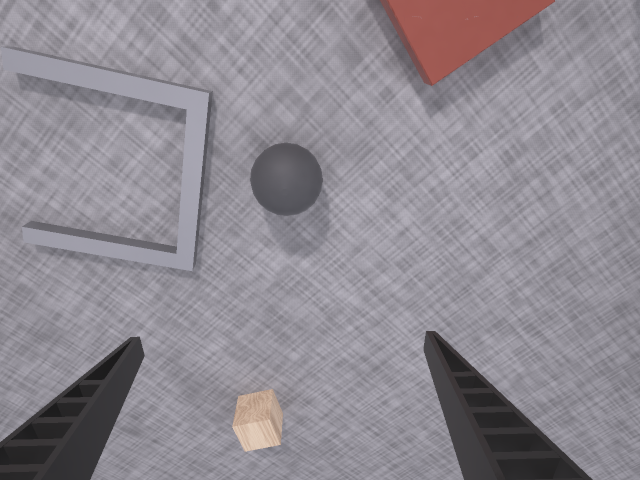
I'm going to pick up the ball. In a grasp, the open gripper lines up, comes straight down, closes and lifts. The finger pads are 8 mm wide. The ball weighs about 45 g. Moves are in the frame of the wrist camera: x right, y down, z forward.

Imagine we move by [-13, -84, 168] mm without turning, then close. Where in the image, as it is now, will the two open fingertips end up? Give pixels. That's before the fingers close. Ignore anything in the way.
[223, 175] and [348, 173]

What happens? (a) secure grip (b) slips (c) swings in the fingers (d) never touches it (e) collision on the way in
a
